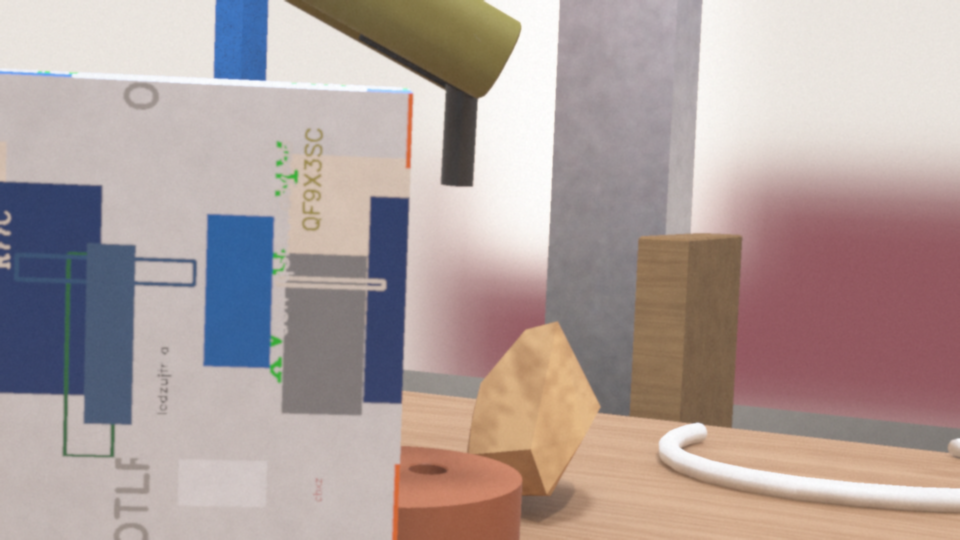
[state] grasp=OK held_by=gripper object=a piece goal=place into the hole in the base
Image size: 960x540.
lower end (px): (456, 185)
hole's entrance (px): (427, 468)
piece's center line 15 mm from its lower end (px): (461, 109)
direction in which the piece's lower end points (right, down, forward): [-0.06, 0.99, 0.13]
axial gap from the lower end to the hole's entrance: 57 mm
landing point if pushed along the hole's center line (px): (445, 468)
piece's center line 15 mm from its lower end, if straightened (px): (459, 110)

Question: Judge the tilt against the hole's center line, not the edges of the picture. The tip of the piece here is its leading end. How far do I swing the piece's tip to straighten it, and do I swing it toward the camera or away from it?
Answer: 4°, toward the camera

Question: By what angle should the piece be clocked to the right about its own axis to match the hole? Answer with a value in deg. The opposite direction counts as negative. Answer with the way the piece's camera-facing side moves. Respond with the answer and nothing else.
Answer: 0

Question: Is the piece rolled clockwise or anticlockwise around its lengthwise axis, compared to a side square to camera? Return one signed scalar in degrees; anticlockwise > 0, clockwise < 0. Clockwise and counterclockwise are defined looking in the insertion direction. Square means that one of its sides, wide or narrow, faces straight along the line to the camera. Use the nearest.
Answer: 11

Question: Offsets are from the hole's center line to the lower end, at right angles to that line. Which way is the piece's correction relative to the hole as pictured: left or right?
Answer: Left

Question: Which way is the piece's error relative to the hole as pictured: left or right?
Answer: Right
